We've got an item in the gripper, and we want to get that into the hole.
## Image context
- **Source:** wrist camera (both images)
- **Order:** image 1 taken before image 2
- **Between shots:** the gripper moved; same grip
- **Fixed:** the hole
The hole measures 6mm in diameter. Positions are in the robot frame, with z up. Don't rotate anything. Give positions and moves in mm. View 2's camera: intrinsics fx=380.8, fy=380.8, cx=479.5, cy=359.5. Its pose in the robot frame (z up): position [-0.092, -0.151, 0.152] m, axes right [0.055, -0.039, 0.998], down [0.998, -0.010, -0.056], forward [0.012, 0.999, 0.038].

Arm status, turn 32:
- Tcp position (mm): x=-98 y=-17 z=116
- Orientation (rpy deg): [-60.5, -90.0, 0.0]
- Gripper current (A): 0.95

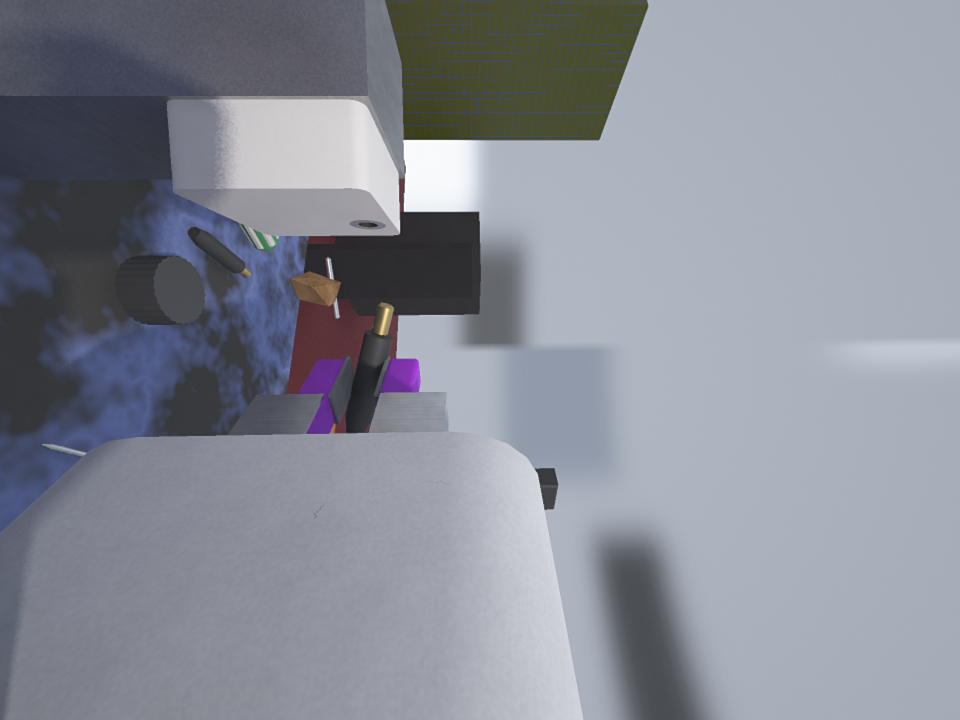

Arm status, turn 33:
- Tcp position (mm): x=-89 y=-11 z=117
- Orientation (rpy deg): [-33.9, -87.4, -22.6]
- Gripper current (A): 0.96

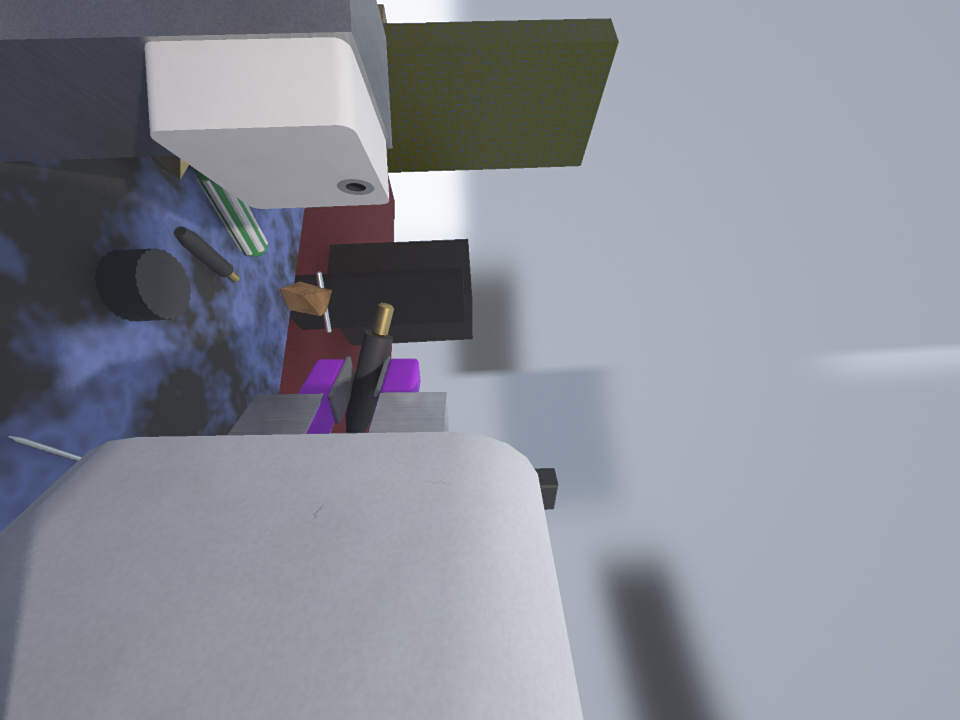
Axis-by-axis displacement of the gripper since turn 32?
x=9 y=6 z=1
